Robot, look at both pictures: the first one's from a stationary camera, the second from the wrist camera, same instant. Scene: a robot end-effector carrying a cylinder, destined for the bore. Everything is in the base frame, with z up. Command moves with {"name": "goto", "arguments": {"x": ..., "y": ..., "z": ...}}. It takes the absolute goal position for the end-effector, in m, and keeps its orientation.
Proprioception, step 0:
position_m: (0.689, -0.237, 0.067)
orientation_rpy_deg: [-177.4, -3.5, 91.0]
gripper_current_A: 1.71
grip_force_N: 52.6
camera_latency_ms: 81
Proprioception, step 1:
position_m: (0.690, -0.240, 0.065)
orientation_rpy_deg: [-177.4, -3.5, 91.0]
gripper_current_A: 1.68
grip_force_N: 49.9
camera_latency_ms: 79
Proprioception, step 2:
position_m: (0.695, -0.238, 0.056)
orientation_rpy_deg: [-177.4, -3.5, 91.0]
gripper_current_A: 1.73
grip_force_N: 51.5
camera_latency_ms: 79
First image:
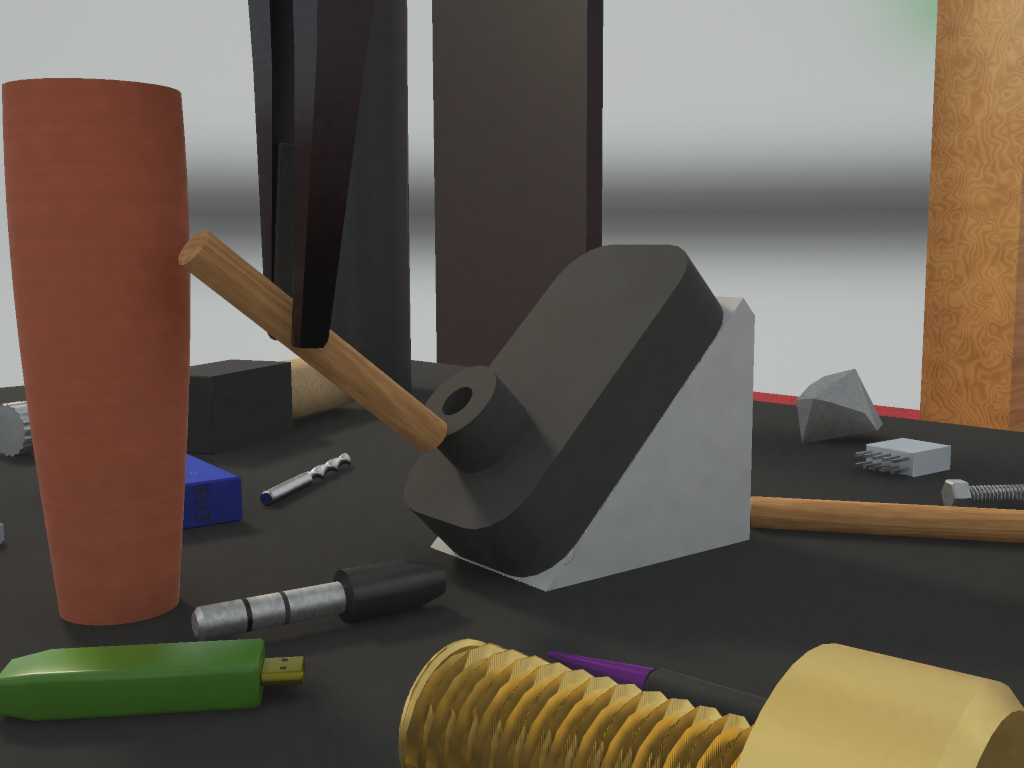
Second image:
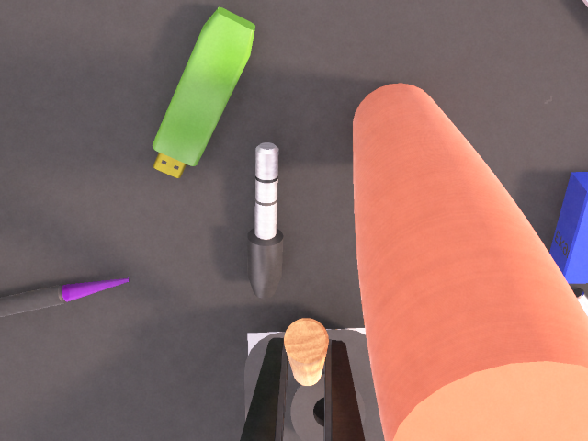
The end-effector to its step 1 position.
{"name": "goto", "arguments": {"x": 0.690, "y": -0.240, "z": 0.065}}
